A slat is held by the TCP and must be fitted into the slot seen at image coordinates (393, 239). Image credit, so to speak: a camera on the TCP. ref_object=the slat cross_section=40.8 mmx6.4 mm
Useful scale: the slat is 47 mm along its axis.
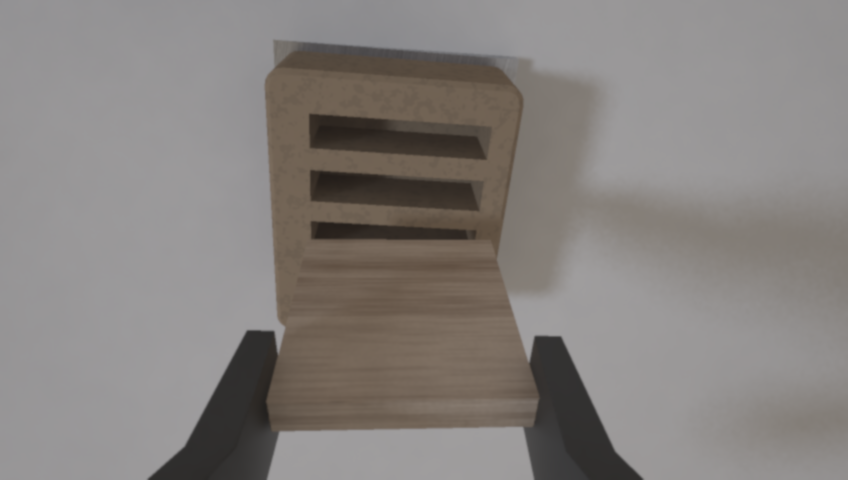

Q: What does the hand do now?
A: Tilt the slat's back end 2° towards the camera, pivoting on its leading end. Turn it 3° clockwise, as seen from its back end. Move the slat 1.5 mm left and 6.8 mm away from the camera. Then guide it straight in.
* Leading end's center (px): [399, 251]
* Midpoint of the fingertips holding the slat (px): [404, 373]
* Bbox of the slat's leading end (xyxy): [307, 238, 490, 263]
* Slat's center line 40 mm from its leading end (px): [403, 382]
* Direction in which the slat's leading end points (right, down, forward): [-0.05, -0.51, 0.86]
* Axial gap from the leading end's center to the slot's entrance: 17.9 mm
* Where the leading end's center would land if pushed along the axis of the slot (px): [399, 216]
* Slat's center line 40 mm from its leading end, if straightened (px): [400, 374]
